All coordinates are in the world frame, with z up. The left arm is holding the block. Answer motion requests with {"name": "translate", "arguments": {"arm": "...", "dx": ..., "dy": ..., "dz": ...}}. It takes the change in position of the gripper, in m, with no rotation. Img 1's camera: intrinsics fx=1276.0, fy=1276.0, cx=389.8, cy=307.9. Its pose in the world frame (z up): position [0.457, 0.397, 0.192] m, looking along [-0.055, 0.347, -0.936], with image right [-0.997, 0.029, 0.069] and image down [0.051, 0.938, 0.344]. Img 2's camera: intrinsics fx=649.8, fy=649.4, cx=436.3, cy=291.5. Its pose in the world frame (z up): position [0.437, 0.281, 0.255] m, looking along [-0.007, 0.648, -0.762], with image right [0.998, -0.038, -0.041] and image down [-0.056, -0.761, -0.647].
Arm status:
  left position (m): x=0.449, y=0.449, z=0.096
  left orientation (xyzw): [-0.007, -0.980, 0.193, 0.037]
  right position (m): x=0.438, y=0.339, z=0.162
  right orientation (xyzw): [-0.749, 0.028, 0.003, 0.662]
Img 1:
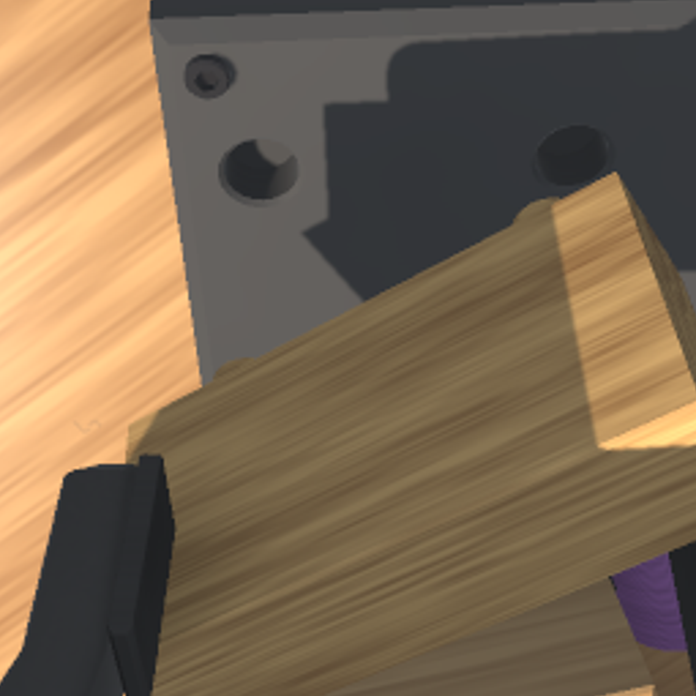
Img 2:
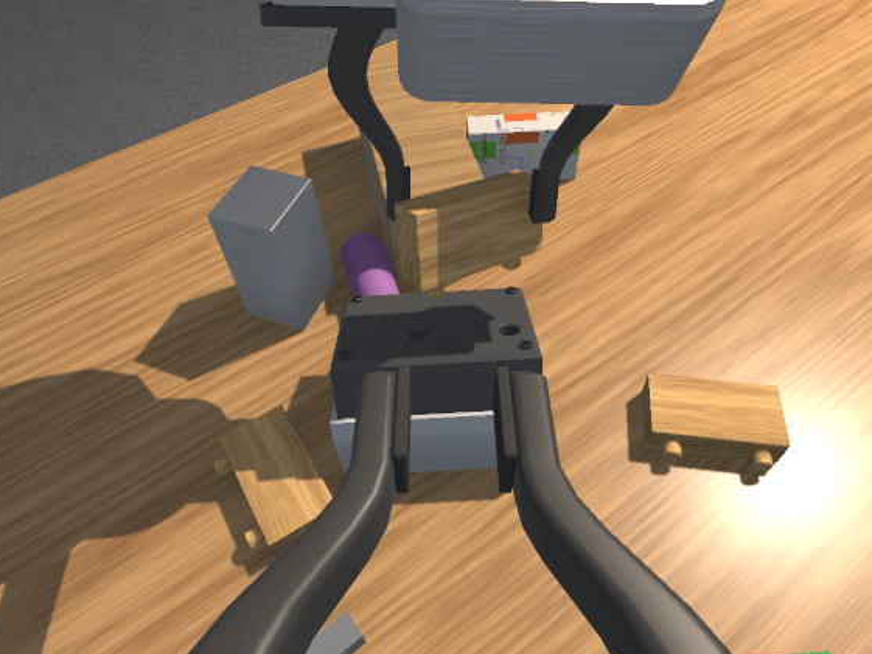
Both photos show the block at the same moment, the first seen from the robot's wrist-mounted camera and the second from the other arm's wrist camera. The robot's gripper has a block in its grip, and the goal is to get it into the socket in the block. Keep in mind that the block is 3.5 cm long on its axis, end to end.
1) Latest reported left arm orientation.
[-0.007, -0.980, 0.193, 0.037]
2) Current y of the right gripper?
0.339 m
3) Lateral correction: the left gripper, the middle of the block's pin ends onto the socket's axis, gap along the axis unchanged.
{"name": "translate", "arguments": {"arm": "left", "dx": -0.005, "dy": -0.001, "dz": 0.000}}
